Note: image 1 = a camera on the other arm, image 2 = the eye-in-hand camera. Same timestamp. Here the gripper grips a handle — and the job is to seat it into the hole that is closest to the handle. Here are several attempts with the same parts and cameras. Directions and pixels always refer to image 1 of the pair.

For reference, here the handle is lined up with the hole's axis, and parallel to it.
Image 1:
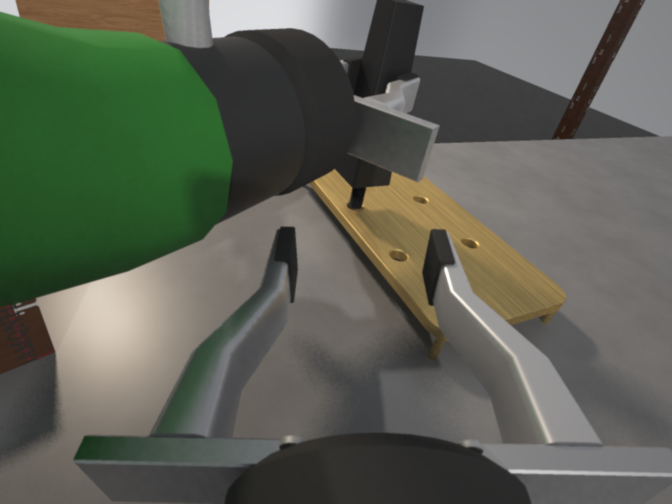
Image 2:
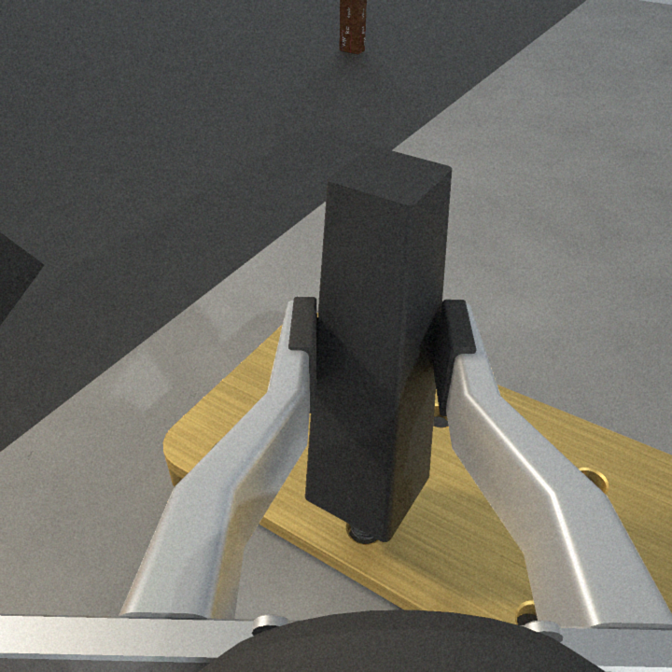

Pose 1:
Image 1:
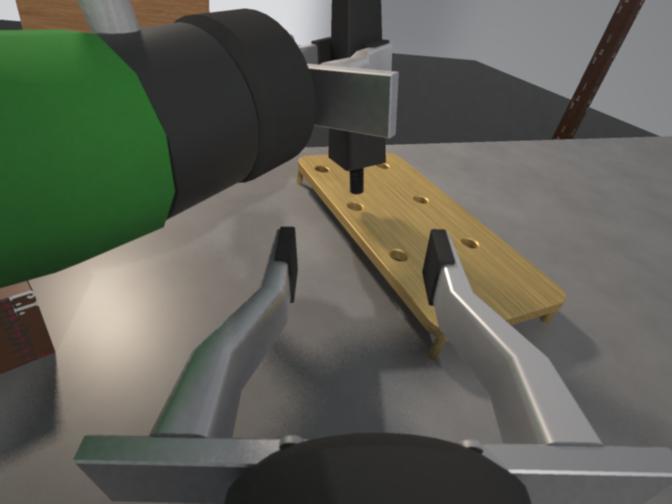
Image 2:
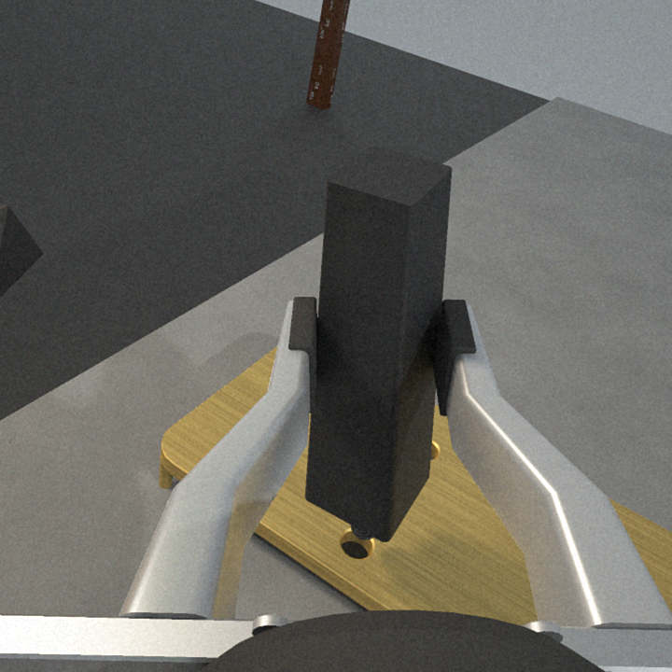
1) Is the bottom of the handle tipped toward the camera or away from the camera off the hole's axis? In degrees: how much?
0°
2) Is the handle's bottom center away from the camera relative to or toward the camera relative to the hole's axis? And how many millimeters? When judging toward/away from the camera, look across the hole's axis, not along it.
Toward, 2.3 mm
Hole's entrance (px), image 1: [355, 206]
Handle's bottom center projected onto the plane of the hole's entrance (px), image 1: [353, 207]
